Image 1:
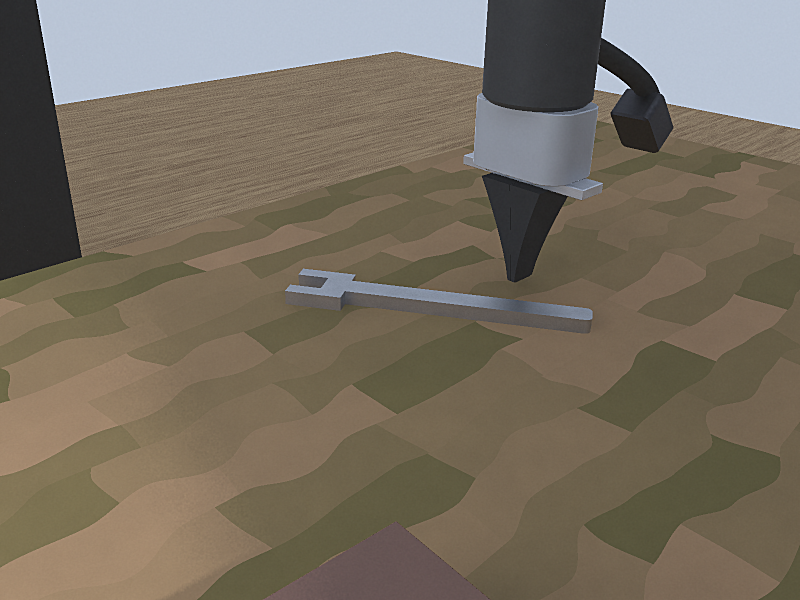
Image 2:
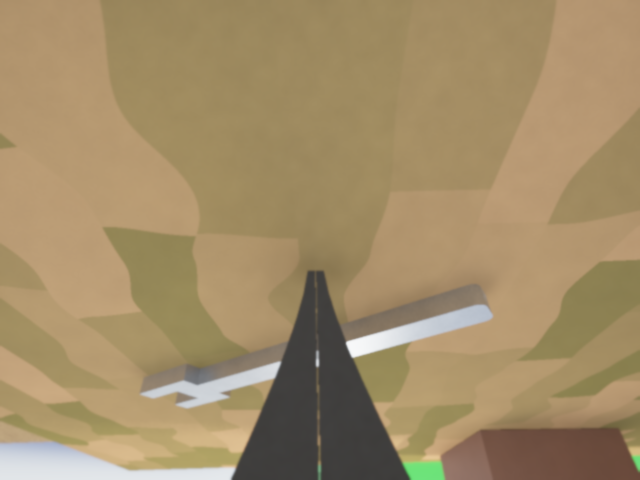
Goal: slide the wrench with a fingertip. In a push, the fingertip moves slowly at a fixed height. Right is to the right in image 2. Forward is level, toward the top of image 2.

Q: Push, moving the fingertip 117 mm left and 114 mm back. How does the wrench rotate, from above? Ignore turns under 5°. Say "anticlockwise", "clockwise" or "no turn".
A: no turn
